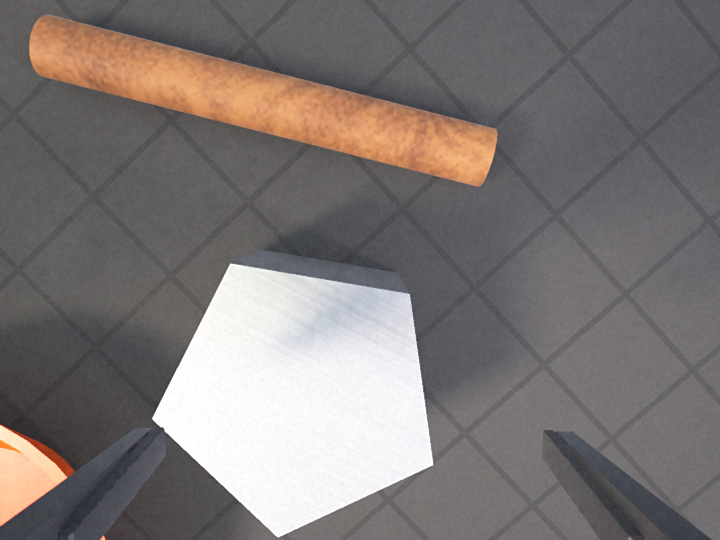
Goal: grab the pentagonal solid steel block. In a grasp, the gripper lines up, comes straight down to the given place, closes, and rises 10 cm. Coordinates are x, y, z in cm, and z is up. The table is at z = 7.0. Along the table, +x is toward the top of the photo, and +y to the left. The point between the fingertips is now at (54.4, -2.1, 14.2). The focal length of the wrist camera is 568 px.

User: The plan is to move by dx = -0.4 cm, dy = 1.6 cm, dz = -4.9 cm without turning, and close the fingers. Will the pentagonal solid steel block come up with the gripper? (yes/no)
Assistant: yes

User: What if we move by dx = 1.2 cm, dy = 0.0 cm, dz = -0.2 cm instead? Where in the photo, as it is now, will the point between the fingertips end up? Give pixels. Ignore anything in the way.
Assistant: (353, 382)

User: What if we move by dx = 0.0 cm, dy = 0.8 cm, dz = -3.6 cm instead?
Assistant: (327, 386)
